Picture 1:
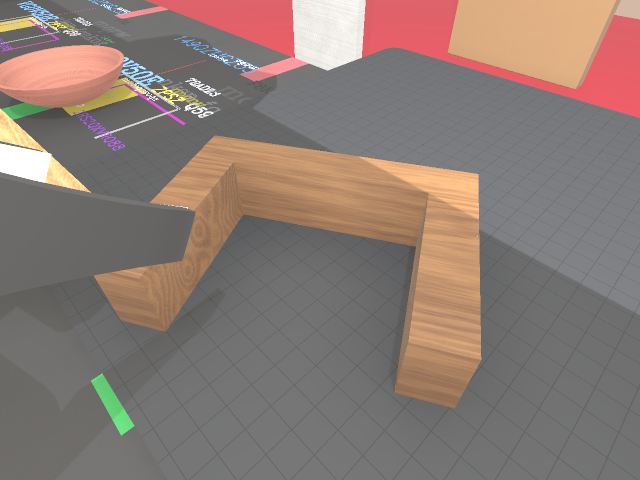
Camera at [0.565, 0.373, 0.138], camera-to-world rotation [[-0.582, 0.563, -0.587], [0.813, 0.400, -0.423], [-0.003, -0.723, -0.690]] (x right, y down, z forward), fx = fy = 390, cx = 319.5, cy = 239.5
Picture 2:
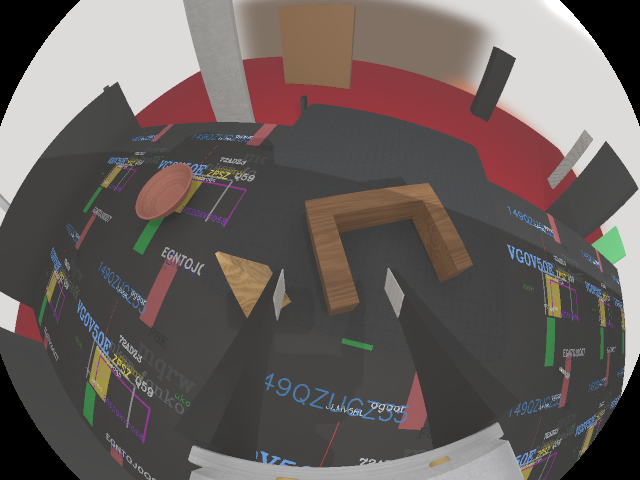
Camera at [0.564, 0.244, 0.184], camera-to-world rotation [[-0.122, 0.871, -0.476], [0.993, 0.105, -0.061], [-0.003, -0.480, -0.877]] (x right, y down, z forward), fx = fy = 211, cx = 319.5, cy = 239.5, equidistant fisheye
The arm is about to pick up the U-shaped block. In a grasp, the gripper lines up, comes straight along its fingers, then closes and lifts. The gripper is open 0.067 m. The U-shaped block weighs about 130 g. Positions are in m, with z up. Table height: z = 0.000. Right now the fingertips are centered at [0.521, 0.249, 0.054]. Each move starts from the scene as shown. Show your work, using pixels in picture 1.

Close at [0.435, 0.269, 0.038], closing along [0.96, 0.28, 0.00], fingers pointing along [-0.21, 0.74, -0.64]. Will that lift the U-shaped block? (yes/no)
Open fingertips: [276, 190] and [326, 120]
Their height above the table: 0.038 m
Way in: clear.
The fingers overlap it by 0.002 m from their tips.
Width at the pads: 0.020 m
Once gripped, the pads press on it about 5° from head-on.
Weight: about 130 g
Center of mass: [317, 225]
The pads can hold that.
Answer: yes

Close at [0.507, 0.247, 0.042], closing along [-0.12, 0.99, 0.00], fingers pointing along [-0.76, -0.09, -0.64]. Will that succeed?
Open fingertips: [90, 181] and [214, 232]
Their height above the table: 0.042 m
Way in: clear.
Between the pads: nothing. They close 0.003 m to the side of it.
Answer: No
